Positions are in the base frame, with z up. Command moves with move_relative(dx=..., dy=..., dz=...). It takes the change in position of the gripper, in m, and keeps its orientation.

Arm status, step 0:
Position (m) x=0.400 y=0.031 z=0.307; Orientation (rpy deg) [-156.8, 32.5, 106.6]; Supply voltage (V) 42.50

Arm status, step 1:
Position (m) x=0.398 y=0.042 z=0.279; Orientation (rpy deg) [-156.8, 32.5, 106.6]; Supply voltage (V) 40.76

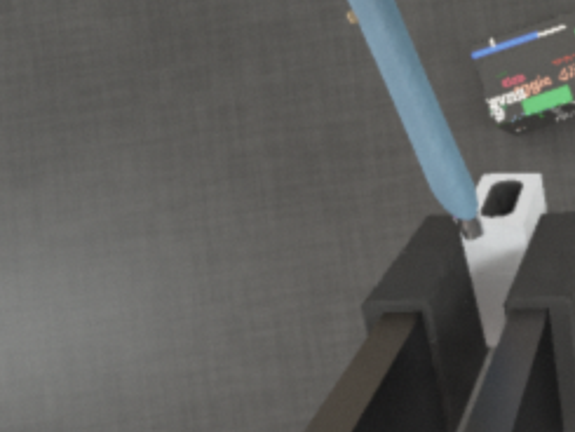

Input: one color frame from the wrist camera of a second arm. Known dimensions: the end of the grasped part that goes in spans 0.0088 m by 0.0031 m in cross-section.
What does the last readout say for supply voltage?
40.76 V
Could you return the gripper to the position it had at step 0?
move_relative(dx=0.002, dy=-0.011, dz=0.028)
